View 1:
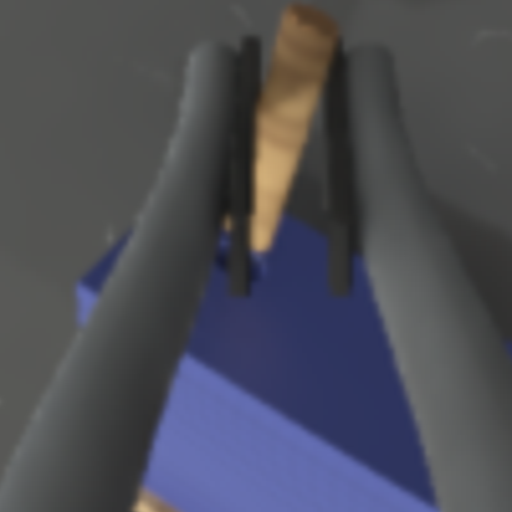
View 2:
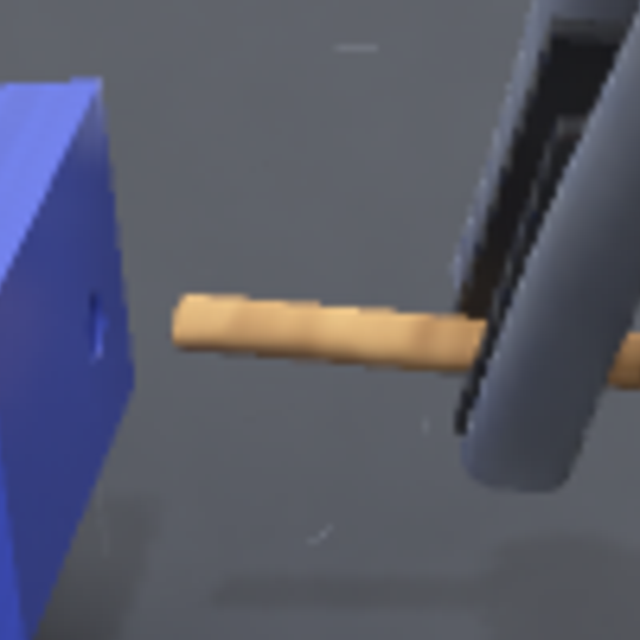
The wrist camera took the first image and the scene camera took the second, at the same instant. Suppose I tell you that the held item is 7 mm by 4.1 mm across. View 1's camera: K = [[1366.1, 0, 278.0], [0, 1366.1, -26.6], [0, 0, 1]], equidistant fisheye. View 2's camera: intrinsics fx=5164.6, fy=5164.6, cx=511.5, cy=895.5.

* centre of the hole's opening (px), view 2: (96,325)
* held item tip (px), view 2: (180,321)

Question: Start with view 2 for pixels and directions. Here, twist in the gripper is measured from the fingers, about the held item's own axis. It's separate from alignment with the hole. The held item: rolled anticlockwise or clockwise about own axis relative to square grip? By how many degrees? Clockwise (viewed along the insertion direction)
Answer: Hard to tell from this view: probably between 41 degrees clockwise and 13 degrees clockwise. A closer look or another angle would help.
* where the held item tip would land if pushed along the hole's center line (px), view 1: (244,267)
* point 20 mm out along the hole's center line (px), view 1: (244,170)
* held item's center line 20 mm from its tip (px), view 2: (408,341)

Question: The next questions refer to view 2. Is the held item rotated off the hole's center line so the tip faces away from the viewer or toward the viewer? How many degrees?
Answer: 4 degrees away

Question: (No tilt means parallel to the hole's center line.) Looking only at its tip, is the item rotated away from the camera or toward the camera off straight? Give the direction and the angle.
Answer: Away from the camera, 4°
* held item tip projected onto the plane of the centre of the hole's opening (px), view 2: (93,325)
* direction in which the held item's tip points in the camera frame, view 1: [-0.20, 0.75, 0.63]

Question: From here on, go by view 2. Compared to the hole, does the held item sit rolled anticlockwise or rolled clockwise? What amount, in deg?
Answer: Hard to tell from this view: somewhere between 11 degrees clockwise and 17 degrees anticlockwise. I'd look again from closer, or from another side.
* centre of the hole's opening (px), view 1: (239,261)
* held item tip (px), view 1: (246,235)
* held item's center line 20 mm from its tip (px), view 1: (276,138)

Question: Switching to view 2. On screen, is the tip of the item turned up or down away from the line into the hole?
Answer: up

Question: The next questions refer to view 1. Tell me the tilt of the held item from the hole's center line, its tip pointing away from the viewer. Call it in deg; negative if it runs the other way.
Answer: -1
